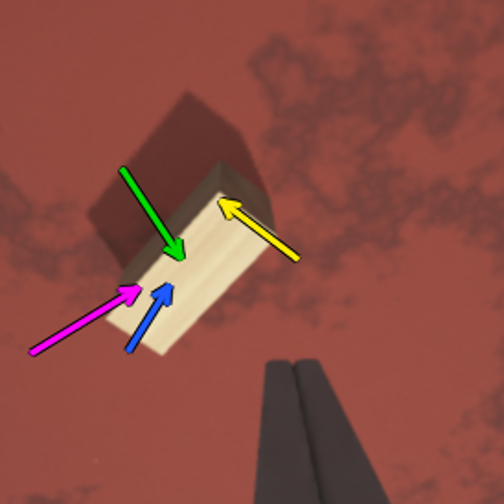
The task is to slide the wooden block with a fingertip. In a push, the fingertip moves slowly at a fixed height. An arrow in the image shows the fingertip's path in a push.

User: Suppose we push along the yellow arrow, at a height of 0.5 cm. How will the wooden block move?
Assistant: It slides, and turns counterclockwise by about 40° (seen from above).
